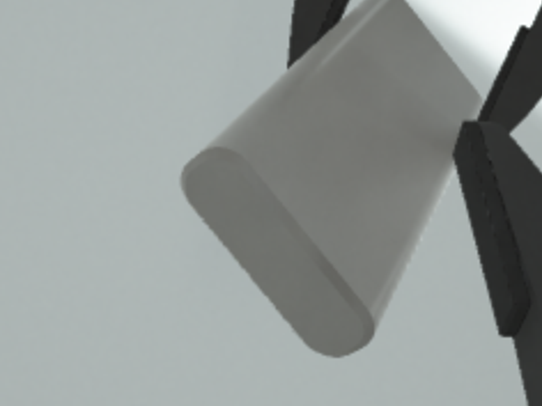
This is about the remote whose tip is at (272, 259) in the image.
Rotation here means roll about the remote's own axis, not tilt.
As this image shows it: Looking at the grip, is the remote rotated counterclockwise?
No

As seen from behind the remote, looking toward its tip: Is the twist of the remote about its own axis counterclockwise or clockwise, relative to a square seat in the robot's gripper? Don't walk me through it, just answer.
Counterclockwise

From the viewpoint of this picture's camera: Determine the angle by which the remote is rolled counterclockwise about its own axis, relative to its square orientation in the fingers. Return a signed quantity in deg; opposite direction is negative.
-32
